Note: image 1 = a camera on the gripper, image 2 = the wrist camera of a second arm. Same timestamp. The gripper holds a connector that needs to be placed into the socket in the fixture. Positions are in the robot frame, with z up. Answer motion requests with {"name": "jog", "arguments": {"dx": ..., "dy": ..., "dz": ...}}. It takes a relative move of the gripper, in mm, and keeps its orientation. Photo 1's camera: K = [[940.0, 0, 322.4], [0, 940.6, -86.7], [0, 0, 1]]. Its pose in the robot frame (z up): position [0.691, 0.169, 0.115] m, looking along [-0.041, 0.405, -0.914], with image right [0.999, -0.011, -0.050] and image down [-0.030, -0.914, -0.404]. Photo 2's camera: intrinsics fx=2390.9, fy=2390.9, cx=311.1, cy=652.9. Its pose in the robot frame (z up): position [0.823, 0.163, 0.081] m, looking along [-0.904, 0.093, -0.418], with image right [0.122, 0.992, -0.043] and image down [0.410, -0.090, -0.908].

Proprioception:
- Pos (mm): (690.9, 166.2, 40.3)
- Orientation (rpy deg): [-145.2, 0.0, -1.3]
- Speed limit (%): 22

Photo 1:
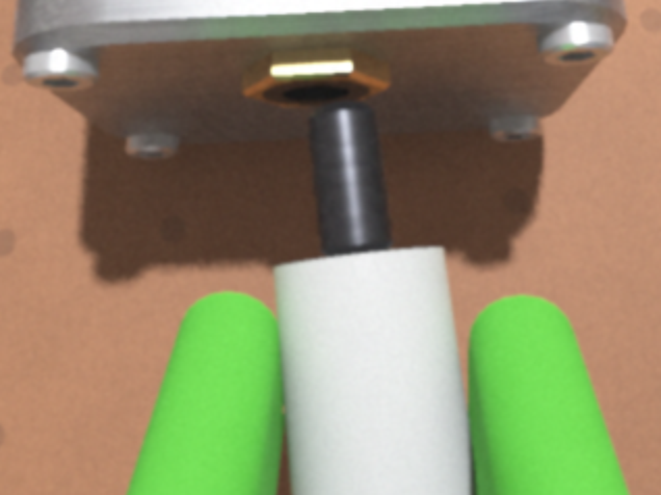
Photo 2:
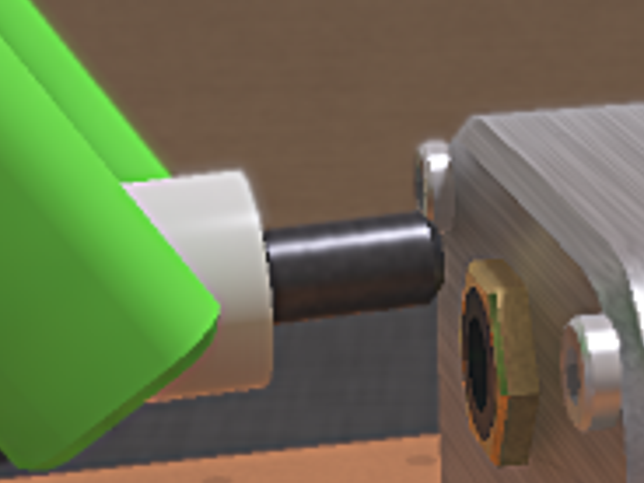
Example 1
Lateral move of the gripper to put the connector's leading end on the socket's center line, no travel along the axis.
{"name": "jog", "arguments": {"dx": -2.2, "dy": -0.1, "dz": -7.5}}
